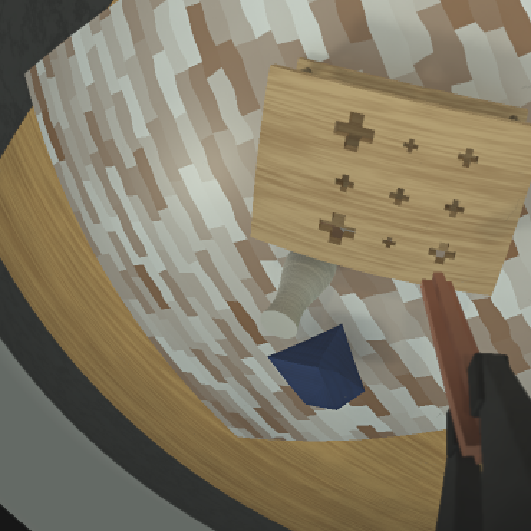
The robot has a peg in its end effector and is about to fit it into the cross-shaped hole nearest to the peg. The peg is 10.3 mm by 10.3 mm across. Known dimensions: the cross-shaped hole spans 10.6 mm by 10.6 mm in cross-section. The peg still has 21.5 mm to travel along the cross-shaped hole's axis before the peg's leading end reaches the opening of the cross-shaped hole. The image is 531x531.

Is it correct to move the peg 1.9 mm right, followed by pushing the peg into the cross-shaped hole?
Not yet. Swing the peg's back end 9° left and 8° farther from the camera, pivoting on its tip. Turn it 3° clockwise, as seen from its back end. Then make that move, and slide it straight in.
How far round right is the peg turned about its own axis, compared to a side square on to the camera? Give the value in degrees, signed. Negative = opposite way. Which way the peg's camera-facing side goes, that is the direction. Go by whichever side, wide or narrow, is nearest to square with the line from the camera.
+23
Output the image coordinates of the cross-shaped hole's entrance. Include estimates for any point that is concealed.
[441, 253]
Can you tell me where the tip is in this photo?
[436, 284]
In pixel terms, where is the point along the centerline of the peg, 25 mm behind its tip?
[447, 322]
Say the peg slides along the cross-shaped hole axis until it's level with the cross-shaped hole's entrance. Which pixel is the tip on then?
[437, 252]
